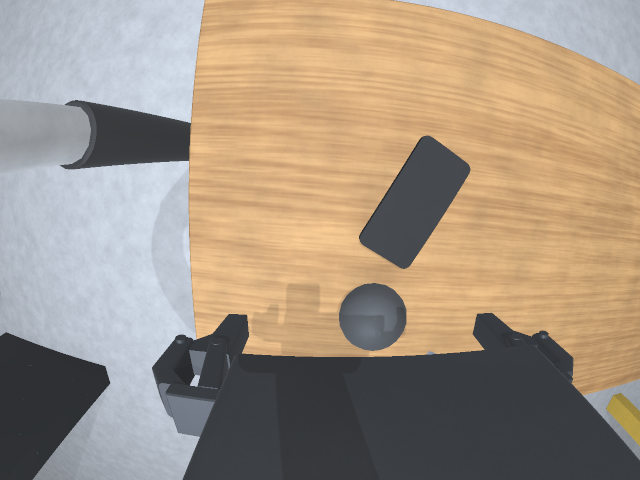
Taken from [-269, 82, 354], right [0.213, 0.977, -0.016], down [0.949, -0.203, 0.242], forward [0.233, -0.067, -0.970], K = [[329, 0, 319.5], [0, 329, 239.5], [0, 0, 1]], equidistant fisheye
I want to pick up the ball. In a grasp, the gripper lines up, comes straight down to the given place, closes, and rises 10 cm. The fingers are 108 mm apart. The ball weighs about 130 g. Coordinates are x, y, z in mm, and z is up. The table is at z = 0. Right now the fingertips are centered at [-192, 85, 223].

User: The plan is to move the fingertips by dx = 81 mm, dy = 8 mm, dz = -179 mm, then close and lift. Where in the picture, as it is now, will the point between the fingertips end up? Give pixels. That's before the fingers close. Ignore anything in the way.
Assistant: [366, 309]

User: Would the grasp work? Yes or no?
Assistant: Yes

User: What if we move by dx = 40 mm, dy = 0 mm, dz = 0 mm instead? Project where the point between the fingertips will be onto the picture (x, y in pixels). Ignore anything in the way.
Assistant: [377, 392]

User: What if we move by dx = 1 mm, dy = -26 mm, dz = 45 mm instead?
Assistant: [304, 407]

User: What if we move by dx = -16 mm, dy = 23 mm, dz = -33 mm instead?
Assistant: [395, 263]

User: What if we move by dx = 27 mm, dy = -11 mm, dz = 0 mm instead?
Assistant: [351, 379]

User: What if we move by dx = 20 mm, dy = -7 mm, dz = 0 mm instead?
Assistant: [358, 365]

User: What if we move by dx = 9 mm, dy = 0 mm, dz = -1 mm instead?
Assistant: [368, 343]

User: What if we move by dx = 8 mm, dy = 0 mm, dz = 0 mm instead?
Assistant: [369, 342]

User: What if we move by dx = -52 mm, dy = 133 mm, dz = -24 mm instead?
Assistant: [566, 166]
